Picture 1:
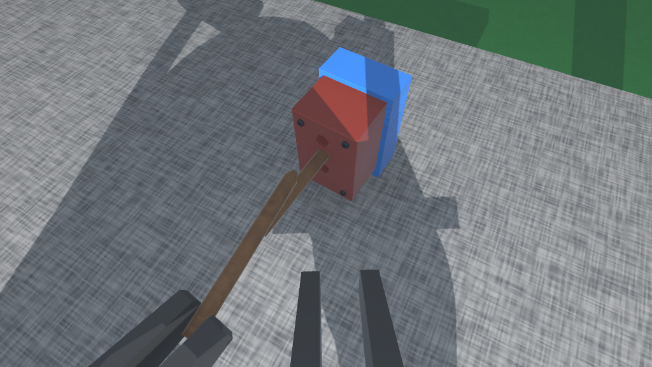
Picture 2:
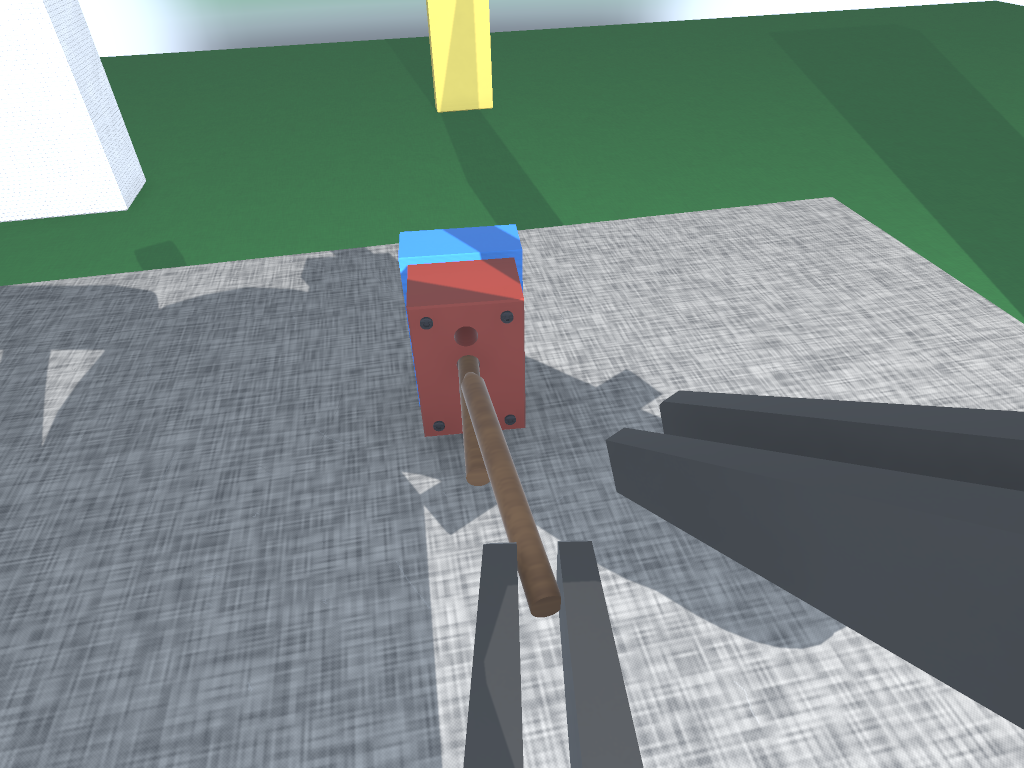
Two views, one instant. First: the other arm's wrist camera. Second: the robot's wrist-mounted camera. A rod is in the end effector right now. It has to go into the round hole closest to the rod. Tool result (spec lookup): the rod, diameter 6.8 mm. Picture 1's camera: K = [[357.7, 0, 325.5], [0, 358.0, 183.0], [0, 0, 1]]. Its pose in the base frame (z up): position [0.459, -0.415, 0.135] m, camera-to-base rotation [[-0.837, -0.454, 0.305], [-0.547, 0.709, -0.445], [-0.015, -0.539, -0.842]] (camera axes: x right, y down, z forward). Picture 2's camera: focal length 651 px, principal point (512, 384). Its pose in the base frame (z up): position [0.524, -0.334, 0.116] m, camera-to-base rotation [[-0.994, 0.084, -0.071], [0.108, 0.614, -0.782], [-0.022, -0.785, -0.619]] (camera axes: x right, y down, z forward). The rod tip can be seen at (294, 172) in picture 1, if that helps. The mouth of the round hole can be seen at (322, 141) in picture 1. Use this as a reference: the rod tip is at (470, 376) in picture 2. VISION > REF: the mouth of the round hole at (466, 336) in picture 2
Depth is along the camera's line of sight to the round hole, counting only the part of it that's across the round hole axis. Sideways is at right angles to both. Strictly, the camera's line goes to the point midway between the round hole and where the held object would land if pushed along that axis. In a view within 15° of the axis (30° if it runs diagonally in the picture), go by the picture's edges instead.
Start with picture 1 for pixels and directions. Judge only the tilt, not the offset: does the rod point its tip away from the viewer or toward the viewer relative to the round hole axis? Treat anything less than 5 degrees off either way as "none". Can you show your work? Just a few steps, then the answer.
If it were straight, the rod would be seen about 65° from end-on
It's seen about 62° from end-on
Its rear end leans 65 - 62 = 3° toward the viewer, so its tip points away from the viewer
Answer: none

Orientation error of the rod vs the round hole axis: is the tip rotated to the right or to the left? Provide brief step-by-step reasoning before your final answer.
Tip at (294, 172)
50 mm back along its center line: (232, 270)
If it were straight, that would be at (218, 262)
The difference has a component of 16.3 px to the right
At about 2.62 px/mm, that's 16.3 / 2.62 = 6.2 mm
Its rear end leans asin(6.2 / 50) = 7° that way, so its tip points to the left
Answer: Left

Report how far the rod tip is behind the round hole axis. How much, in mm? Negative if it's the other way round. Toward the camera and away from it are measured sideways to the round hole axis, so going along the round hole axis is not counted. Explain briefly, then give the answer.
Picture 1: tip at (294, 172), round hole at (322, 141)
Picture 2: tip at (470, 376), round hole at (466, 336)
Let g be the gap along the axis, d the offset away from picture 1's camera, and s the offset to the right in picture 1
s ≈ -0.5 mm
In picture 1 it looks 18.6 mm out along the axis: 0.85 g + 0.52 d = 18.6
In picture 2 it looks 0.0 mm across the axis (right is positive): -0.44 d + 0.9 s = 0.0
Solving: g = 22.5 mm, d = -1.0 mm
Answer: -1.0
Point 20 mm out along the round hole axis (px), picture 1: (297, 170)
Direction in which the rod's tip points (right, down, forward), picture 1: [0.43, -0.76, 0.48]
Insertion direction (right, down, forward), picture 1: [0.55, -0.71, 0.44]
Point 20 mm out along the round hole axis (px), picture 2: (469, 374)
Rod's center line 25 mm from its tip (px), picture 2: (489, 433)
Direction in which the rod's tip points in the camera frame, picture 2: [-0.24, -0.59, 0.77]
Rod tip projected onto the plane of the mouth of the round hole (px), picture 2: (465, 332)
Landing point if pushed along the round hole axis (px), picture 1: (322, 139)
